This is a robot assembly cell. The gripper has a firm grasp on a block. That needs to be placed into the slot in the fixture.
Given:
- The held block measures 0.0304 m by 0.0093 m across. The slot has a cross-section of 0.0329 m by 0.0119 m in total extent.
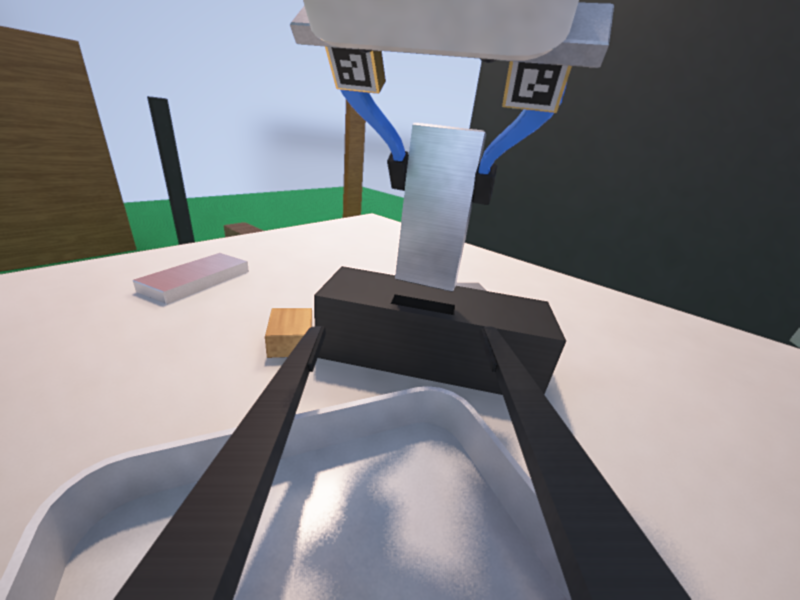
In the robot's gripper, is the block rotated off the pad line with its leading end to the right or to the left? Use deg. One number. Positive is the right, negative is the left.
1
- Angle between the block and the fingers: 41°
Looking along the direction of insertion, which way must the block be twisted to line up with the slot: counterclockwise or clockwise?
counterclockwise
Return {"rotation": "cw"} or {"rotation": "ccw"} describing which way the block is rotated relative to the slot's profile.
{"rotation": "cw"}
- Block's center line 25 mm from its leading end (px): (432, 234)
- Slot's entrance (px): (423, 304)
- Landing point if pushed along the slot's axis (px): (422, 302)
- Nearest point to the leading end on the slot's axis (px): (426, 285)
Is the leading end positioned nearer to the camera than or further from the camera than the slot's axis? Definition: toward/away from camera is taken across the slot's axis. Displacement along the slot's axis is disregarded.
Further
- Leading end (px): (425, 283)
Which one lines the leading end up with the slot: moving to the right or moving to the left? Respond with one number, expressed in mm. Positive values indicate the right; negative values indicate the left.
0.7
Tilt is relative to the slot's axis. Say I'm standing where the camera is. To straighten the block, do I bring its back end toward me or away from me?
Toward
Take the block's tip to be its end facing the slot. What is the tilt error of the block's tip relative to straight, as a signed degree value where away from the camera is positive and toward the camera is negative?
-3°
